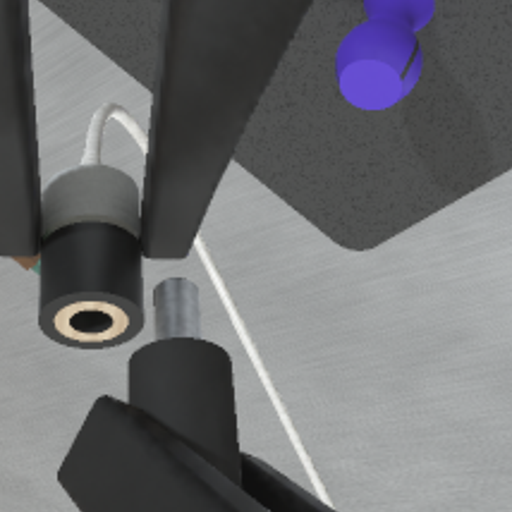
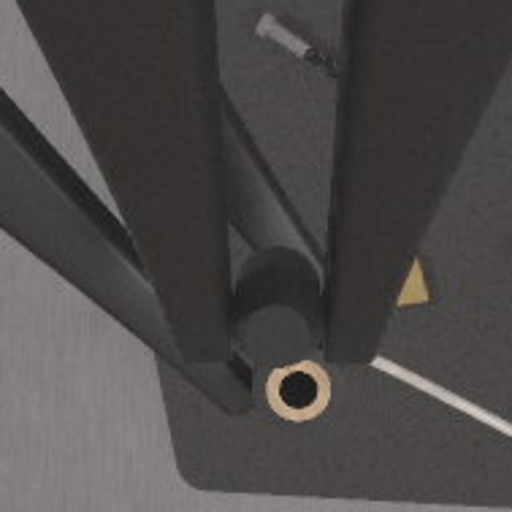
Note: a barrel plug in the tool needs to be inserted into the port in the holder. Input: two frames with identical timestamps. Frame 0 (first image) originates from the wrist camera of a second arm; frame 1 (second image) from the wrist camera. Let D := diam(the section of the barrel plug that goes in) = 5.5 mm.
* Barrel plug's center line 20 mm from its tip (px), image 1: (183, 436)
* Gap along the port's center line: 6.5 mm
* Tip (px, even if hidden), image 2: (277, 272)
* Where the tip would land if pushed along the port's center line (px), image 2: (277, 263)
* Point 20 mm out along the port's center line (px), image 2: (303, 432)
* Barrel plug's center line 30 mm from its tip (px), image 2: (277, 320)

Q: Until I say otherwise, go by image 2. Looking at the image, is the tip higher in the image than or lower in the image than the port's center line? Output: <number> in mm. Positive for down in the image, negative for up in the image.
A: -20.5

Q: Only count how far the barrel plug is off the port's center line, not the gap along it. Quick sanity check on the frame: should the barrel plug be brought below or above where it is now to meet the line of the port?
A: Below
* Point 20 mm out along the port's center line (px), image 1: (91, 454)

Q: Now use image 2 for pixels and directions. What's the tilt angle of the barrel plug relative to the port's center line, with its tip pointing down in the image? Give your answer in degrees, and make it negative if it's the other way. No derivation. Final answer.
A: 0
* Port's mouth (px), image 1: (91, 321)
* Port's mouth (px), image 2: (298, 390)
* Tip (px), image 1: (175, 286)
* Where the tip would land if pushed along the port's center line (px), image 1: (173, 243)
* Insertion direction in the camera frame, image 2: [-0.02, -0.24, 0.97]
